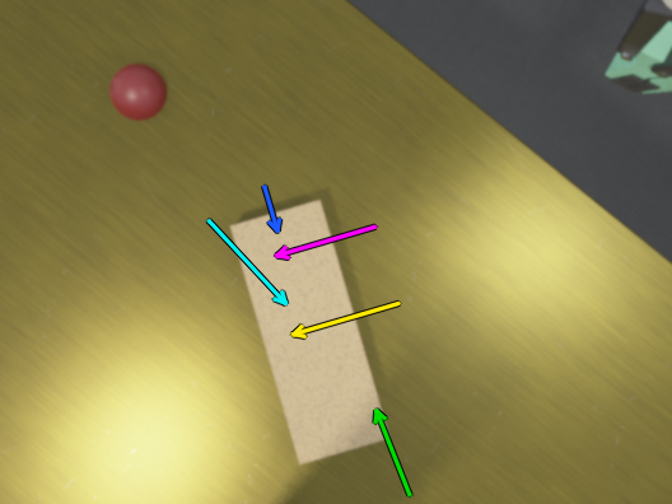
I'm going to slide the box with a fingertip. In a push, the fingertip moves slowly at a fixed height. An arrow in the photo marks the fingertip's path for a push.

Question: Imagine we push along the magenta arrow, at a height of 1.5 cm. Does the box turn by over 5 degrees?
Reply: Yes

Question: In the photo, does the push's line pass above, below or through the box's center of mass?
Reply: Above it

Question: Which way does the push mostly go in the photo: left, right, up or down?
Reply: left
